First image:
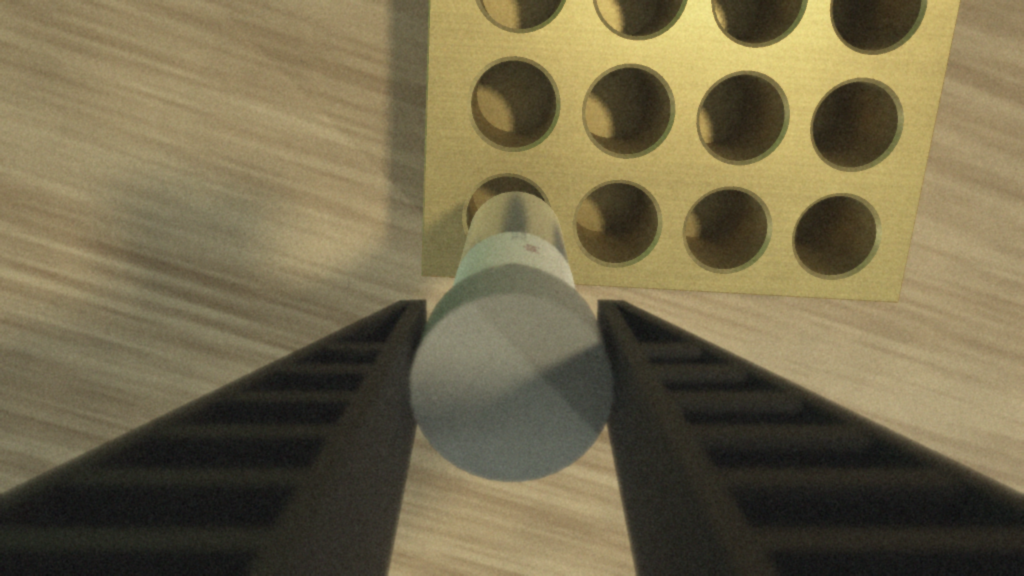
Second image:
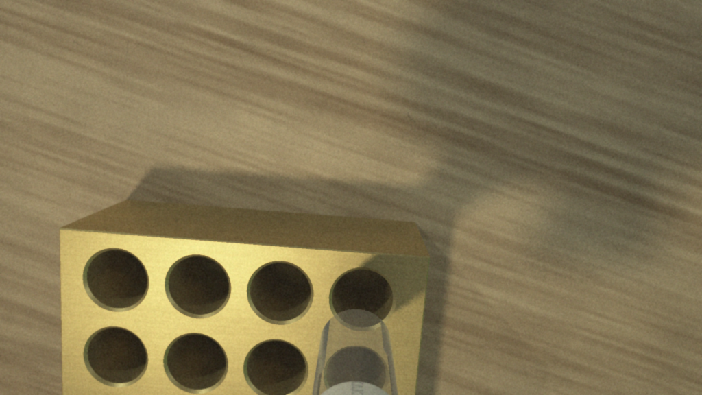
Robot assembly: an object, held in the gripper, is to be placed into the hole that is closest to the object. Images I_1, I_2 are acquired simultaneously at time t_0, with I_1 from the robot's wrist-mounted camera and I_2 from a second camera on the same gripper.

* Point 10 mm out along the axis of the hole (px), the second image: x=362, y=310
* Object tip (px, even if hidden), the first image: x=515, y=236
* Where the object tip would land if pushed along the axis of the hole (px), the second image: x=356, y=304

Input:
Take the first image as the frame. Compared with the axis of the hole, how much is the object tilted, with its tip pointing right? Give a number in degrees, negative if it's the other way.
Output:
+1
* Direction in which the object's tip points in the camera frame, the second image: [0.01, -0.18, 0.98]
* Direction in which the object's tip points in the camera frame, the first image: [0.01, -0.28, 0.96]
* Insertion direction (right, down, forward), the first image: [0.00, -0.29, 0.96]
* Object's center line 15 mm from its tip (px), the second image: x=355, y=365

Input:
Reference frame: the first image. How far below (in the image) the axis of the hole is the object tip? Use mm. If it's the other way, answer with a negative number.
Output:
-2.0

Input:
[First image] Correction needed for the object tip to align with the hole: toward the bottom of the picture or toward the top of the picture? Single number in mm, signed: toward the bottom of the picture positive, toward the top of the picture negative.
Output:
+2.0
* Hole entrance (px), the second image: x=362, y=299
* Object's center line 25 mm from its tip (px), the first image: x=514, y=265
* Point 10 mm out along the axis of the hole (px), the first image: x=506, y=226
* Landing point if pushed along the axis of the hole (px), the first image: x=514, y=210
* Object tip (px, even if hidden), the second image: x=355, y=340

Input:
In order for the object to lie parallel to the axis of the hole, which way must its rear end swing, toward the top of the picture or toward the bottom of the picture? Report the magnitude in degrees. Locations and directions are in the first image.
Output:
1° down
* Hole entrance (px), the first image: x=507, y=218

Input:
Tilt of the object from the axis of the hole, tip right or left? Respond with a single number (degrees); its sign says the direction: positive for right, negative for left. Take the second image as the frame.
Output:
-1

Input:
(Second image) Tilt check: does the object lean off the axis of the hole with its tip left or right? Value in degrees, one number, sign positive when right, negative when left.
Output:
-1
